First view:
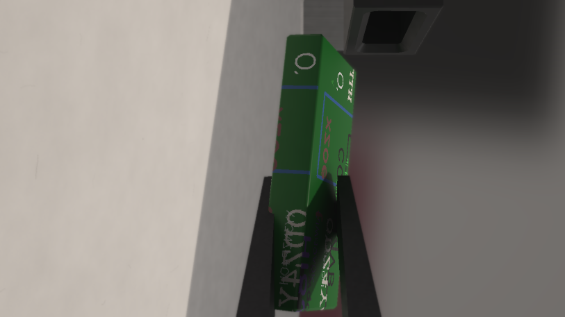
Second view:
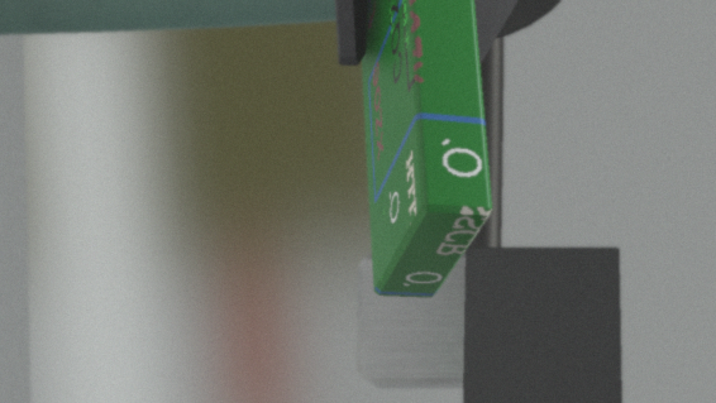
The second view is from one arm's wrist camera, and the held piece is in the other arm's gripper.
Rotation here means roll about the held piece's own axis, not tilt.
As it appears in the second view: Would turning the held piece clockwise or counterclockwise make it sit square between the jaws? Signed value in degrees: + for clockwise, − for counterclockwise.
-19
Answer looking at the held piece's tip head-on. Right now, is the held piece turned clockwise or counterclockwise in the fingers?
clockwise
